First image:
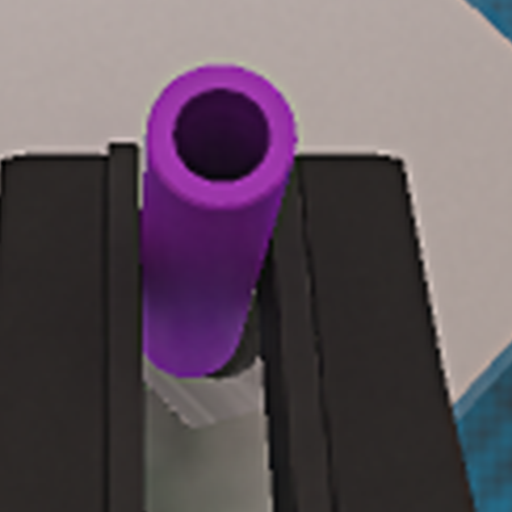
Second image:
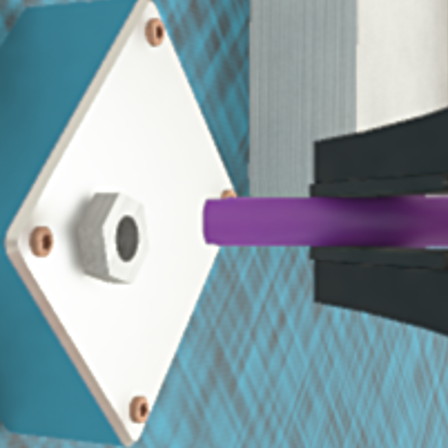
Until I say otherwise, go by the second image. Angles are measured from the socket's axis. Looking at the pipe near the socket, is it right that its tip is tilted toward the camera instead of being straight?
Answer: Yes
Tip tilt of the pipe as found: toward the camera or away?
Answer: As found, the tip is tilted 9.2° toward the camera.
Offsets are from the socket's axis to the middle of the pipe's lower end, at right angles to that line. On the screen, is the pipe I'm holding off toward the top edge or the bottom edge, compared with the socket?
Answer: top
